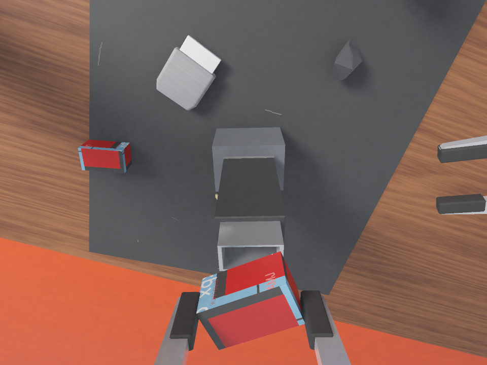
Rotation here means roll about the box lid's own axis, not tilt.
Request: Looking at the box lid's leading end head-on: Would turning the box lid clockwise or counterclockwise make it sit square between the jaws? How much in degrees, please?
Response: 22 degrees counterclockwise

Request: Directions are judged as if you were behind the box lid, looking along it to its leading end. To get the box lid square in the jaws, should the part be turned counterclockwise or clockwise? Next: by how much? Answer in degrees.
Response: 22 degrees clockwise

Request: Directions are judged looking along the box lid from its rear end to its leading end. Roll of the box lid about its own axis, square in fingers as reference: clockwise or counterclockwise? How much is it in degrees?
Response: 22 degrees counterclockwise
